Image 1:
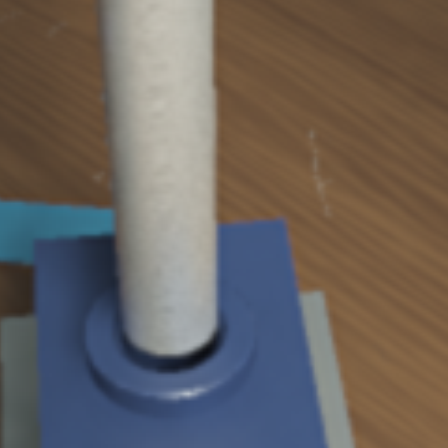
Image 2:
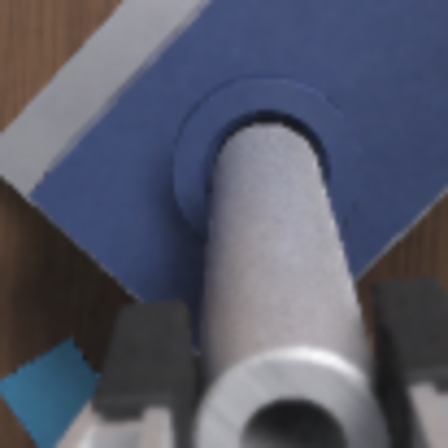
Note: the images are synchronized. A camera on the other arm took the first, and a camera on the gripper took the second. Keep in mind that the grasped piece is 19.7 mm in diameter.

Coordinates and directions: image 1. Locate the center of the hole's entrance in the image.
[169, 328]

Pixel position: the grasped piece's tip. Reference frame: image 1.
[169, 318]

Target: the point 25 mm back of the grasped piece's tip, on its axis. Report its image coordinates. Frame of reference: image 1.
[165, 234]

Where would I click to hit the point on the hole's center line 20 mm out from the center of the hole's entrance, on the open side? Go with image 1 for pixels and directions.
[166, 262]

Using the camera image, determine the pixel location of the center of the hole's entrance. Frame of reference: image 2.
[266, 173]

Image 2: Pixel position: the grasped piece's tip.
[266, 176]

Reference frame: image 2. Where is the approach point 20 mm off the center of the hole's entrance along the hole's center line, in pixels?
[268, 198]

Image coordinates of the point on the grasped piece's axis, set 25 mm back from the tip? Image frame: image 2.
[269, 209]

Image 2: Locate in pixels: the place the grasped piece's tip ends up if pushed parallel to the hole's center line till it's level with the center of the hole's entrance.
[265, 172]

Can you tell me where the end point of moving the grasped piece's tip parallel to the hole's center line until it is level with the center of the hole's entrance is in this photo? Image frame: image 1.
[170, 329]

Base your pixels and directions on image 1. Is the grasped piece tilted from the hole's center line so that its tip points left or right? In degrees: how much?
0°

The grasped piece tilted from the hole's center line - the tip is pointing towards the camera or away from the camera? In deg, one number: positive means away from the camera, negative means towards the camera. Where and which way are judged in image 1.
0

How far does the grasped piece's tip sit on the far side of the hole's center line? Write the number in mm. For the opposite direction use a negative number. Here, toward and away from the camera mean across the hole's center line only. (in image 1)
-0.2

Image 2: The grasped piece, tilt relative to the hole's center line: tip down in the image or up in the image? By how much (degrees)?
0°
